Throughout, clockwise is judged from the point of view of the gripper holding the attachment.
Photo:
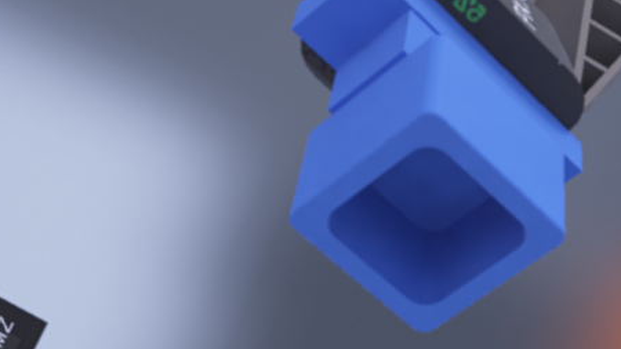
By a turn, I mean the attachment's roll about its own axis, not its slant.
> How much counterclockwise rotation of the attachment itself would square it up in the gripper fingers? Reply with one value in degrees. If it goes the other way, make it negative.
-16
